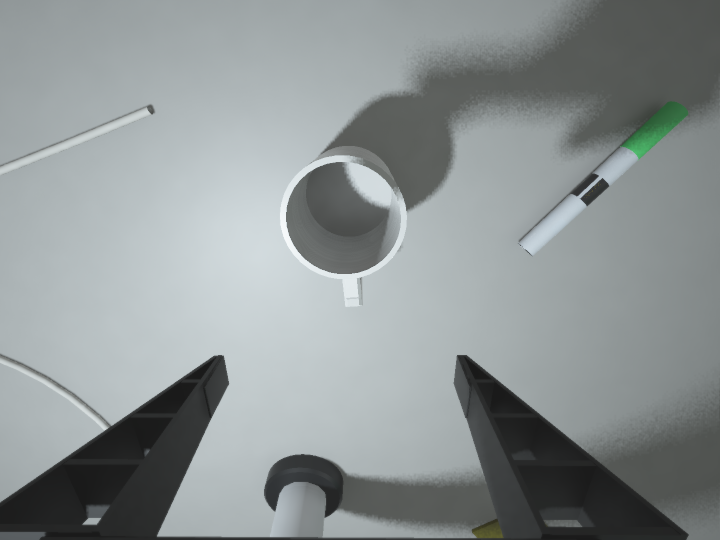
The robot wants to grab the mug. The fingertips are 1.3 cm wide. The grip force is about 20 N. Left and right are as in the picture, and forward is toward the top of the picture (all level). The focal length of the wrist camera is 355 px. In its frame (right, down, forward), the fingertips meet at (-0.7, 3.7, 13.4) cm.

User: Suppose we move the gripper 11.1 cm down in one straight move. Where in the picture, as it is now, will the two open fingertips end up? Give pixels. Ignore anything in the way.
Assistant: (286, 261) and (415, 261)

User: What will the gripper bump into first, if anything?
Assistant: Nothing

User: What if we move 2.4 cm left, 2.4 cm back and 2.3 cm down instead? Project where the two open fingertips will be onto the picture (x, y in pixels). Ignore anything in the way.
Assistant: (199, 378) and (384, 378)

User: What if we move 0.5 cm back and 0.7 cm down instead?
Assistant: (234, 367) and (449, 367)

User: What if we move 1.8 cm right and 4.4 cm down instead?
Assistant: (296, 312) and (471, 311)

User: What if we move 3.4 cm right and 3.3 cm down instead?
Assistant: (326, 323) and (512, 323)

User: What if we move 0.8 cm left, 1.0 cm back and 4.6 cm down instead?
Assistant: (245, 326) and (414, 326)

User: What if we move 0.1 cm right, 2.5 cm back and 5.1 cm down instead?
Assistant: (269, 346) and (430, 345)

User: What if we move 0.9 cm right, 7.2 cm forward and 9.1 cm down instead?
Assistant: (284, 150) and (446, 148)

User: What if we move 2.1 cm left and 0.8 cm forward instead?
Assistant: (167, 352) and (400, 351)
